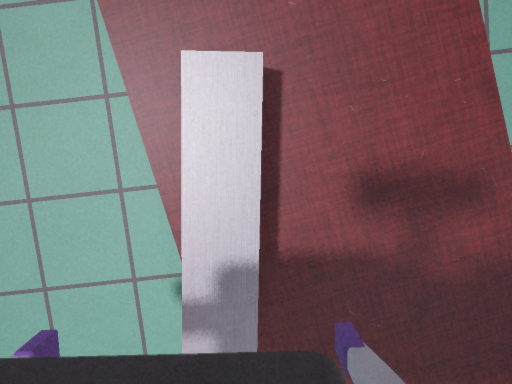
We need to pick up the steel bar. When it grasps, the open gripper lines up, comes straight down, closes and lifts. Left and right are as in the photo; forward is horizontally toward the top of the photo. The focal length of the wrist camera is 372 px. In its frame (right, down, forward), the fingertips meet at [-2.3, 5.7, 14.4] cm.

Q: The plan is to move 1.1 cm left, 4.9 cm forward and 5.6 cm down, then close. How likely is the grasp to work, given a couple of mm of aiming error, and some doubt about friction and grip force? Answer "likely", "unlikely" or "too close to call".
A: too close to call

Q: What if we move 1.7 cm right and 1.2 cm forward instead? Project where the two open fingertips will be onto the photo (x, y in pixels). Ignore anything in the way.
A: [101, 313] and [379, 306]
